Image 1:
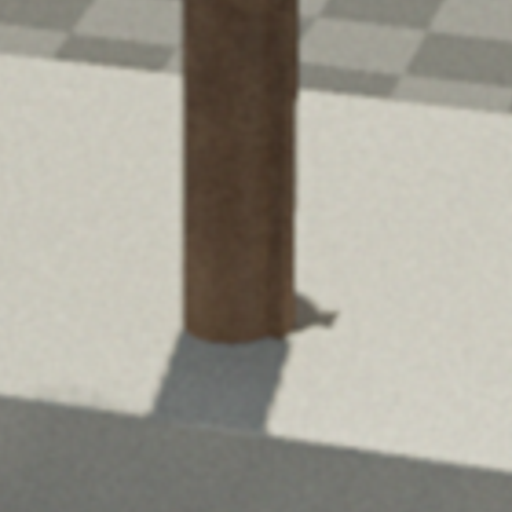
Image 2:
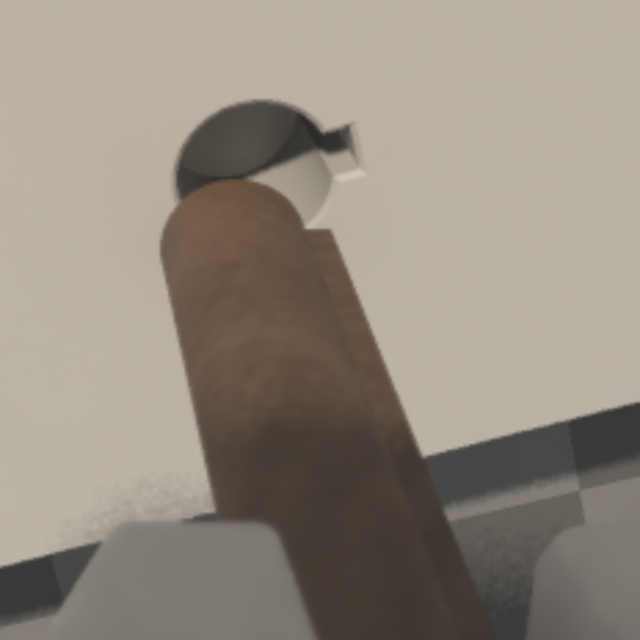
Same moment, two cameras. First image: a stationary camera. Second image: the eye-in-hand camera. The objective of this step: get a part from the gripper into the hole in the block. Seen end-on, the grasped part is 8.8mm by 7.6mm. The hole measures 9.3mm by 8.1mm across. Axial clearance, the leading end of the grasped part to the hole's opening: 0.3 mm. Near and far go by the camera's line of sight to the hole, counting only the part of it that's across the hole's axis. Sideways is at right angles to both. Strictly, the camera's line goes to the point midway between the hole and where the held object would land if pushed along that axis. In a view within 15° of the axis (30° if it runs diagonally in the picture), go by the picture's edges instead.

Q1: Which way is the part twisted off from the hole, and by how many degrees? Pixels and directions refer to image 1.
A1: Clockwise, 16°

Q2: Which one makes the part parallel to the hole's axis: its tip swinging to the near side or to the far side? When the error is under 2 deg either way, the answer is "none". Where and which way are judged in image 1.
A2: none

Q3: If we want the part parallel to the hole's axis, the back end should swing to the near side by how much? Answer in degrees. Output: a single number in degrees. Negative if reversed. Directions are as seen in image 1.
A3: 1

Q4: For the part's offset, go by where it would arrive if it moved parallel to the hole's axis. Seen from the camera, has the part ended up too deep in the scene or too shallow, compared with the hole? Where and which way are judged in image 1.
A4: Too shallow

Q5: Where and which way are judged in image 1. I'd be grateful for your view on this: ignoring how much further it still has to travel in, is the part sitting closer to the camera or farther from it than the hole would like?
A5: closer

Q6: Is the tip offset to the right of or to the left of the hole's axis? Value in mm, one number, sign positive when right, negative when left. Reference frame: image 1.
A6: -3

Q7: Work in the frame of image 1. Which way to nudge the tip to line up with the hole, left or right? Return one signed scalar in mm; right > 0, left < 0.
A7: 3

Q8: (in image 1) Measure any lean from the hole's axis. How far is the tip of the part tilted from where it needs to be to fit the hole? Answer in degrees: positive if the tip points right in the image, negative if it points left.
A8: +2°

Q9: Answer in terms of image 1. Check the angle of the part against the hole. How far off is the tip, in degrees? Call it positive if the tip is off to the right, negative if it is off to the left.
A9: +2°
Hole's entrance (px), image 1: (266, 310)
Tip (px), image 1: (231, 322)
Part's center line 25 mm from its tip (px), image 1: (233, 20)
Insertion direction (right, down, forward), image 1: [0.04, 0.85, 0.52]
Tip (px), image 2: (232, 245)
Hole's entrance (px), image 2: (255, 177)
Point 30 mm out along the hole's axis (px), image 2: (396, 482)
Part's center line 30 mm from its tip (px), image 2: (329, 574)
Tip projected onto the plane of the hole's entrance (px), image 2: (231, 243)
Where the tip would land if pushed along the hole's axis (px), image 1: (231, 325)

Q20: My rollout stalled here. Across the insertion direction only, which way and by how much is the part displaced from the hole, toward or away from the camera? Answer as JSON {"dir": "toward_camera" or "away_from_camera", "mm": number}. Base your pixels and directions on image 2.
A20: {"dir": "away_from_camera", "mm": 3}
